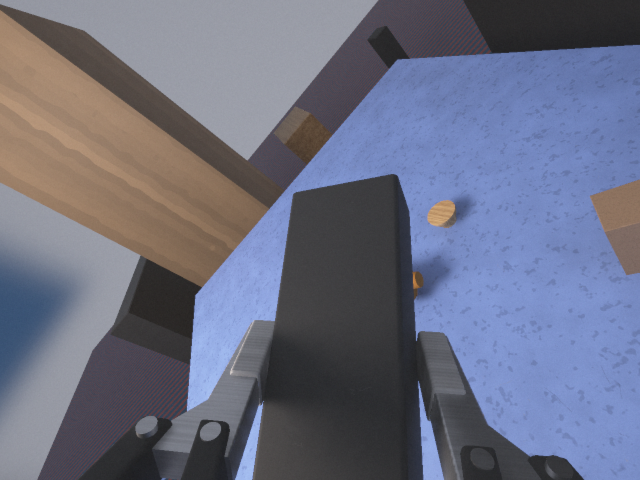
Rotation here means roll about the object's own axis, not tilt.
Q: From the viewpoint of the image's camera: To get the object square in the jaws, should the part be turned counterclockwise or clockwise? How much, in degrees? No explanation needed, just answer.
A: 19° clockwise

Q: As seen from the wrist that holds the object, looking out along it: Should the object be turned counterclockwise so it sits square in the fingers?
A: No

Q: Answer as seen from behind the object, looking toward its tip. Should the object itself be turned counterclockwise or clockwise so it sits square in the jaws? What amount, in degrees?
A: 19° clockwise
